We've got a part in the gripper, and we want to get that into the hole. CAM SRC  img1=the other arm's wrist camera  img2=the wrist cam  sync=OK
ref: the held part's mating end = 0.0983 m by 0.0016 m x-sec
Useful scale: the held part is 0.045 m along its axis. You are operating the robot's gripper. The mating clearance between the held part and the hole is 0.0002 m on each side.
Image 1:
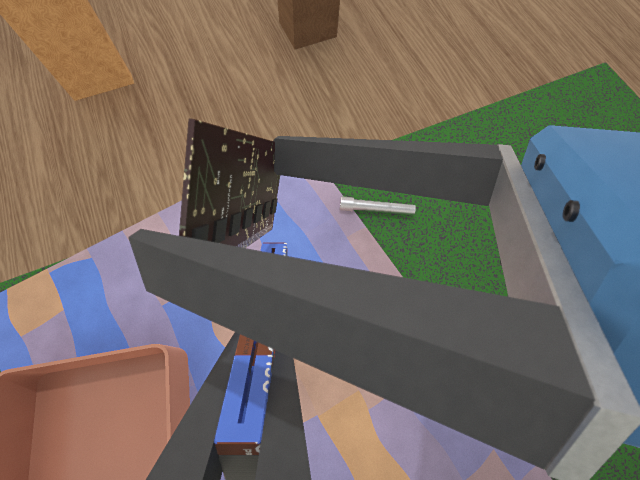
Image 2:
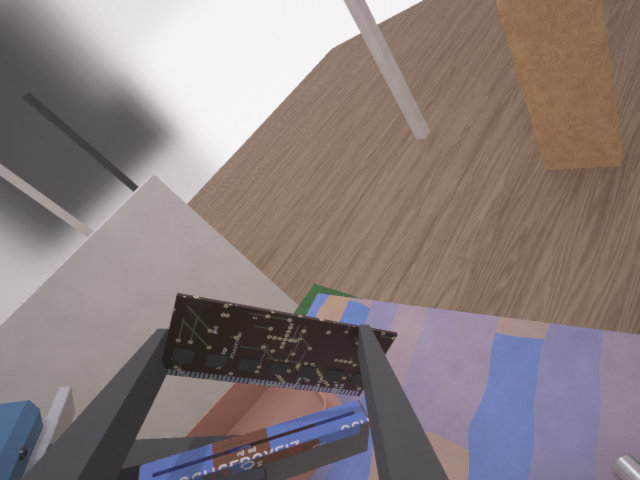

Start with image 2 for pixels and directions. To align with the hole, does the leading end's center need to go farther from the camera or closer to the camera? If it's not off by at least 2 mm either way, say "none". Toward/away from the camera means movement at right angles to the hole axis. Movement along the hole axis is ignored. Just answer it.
closer
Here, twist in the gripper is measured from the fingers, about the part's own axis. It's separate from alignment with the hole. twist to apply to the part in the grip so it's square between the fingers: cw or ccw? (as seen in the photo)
cw
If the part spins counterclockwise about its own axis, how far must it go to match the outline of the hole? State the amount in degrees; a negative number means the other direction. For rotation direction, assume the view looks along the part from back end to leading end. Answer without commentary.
9.3
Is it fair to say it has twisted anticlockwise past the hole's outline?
No
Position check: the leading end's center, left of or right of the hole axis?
right
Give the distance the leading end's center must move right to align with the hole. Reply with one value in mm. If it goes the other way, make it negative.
-5.4
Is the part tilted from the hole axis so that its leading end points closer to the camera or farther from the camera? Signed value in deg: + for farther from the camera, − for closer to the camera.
7.8
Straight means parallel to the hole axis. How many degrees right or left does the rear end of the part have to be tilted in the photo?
19.8° left.
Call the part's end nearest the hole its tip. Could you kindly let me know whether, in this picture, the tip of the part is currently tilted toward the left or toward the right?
The tip is tilted toward the left.
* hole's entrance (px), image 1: (261, 311)
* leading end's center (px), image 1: (239, 250)
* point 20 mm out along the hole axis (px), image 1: (257, 275)
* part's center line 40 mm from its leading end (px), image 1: (252, 150)
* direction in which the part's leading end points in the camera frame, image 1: [-0.17, 0.96, 0.23]
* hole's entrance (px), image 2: (262, 441)
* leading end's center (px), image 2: (267, 385)
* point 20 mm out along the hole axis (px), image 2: (258, 412)
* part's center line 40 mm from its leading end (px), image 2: (294, 324)
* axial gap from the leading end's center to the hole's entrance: 27.4 mm
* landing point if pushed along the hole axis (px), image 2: (271, 424)
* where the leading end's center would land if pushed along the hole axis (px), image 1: (246, 301)
